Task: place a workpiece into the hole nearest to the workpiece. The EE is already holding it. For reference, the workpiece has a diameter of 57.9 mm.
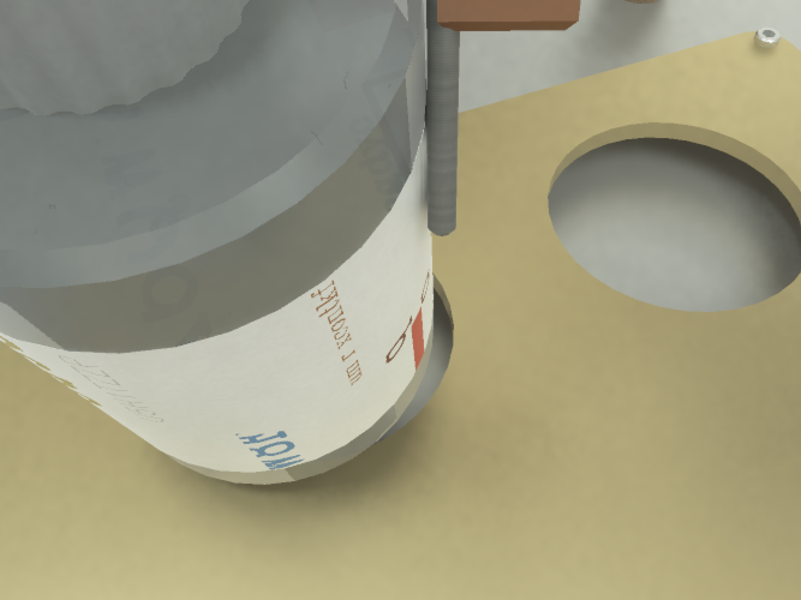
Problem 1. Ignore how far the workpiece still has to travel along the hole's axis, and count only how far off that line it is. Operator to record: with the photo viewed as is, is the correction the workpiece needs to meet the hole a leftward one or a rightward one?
Rightward
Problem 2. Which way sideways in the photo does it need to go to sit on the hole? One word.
right
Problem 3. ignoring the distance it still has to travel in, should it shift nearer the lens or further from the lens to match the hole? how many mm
further from the lens, 6.4 mm
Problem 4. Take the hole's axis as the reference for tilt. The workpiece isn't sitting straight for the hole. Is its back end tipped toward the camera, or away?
Toward
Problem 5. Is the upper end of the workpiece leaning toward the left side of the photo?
Yes
